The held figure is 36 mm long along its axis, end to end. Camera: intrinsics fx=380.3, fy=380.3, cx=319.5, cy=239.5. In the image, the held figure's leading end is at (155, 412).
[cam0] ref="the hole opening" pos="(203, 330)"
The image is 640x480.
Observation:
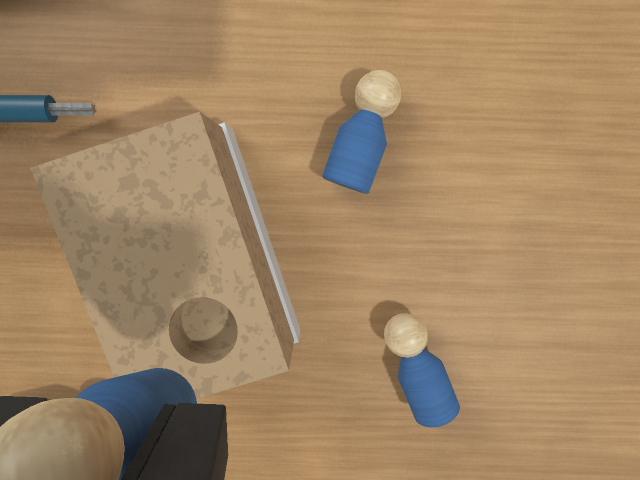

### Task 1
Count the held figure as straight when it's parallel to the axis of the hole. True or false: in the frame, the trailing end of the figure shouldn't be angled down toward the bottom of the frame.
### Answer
False
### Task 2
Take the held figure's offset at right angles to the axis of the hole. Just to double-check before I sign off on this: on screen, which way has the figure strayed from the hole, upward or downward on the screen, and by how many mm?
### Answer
Downward, 4.8 mm
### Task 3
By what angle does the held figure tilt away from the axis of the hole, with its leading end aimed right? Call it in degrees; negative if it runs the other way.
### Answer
-2
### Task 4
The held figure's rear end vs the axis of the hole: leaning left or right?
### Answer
Right
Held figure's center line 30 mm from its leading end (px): (48, 469)
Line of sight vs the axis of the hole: 26 degrees
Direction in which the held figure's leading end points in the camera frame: [-0.03, 0.23, 0.97]
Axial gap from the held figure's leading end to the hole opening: 29.3 mm
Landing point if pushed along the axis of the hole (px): (203, 348)
